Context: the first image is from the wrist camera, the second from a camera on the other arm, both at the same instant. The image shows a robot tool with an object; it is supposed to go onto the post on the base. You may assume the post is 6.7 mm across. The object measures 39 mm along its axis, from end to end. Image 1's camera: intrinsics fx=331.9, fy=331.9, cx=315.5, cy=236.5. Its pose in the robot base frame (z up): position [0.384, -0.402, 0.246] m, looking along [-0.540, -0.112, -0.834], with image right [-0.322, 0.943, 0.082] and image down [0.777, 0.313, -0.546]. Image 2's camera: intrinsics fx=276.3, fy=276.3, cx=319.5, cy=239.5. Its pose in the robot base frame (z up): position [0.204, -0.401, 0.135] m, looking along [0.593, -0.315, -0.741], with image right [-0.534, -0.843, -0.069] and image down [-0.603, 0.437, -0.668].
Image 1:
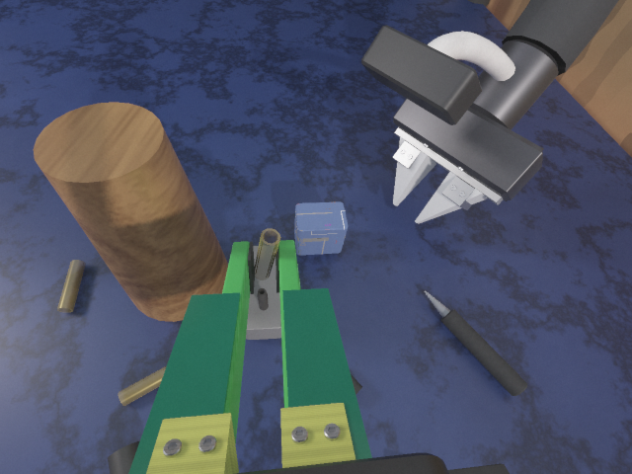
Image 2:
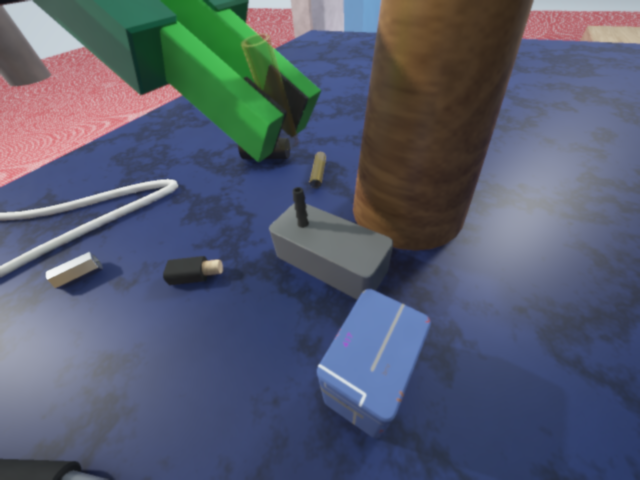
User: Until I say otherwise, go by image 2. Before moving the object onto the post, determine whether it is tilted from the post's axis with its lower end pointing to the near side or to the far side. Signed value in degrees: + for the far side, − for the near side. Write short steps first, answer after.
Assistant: Lower end at (288, 143)
30 mm back along its center line: (265, 70)
If it were straight, that would be at (275, 64)
The difference has a component of 2.8 px to the near side
At about 0.89 px/mm, that's 2.8 / 0.89 = 3.1 mm
Its tail end leans asin(3.1 / 30) = 6° that way, so its lower end points to the far side
=> 6

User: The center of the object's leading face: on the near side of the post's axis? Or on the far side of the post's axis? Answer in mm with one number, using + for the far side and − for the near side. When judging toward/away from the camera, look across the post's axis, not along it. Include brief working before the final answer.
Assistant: Image 2: lower end at (288, 143), post at (297, 190)
Image 1: lower end at (261, 272), post at (261, 291)
Let g be the gap along the axis, d the offset away from image 2's camera, and s the offset to the right in image 2
s ≈ -0.9 mm
In image 2 it looks 20.4 mm out along the axis: 0.8 g + 0.6 d = 20.4
In image 1 it looks 10.6 mm out along the axis: 0.41 g - 0.53 d + 0.74 s = 10.6
Solving: g = 26.2 mm, d = -1.0 mm
=> -1.0

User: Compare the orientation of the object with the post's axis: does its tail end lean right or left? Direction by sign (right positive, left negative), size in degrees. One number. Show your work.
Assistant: Lower end at (288, 143)
30 mm back along its center line: (265, 70)
If it were straight, that would be at (275, 64)
The difference has a component of 10.6 px left
At about 2.86 px/mm, that's 10.6 / 2.86 = 3.7 mm
Its tail end leans asin(3.7 / 30) = 7° that way, so its lower end points right
=> -7
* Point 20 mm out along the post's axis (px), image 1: (260, 277)
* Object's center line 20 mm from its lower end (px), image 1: (265, 256)
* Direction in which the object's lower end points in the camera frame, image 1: [-0.24, 0.53, 0.82]
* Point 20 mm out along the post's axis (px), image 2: (292, 154)
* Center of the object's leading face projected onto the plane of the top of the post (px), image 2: (296, 191)
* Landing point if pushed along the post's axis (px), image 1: (264, 291)
